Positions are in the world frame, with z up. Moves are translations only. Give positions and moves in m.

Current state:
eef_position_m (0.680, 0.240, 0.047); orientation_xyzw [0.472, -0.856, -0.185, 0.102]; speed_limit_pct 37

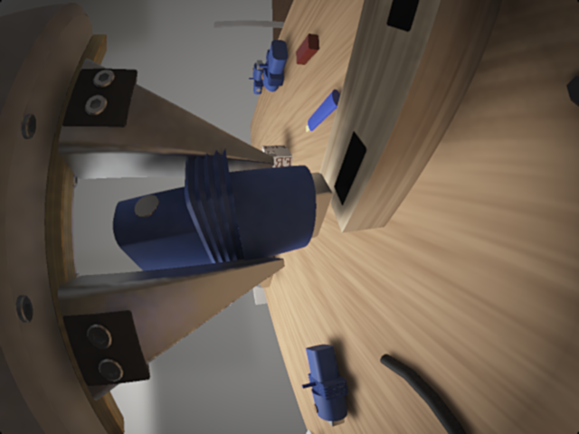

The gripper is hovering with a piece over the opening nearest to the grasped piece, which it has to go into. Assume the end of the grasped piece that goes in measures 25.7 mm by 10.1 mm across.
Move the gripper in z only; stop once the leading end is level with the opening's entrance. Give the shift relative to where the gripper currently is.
(0.000, 0.000, -0.009)
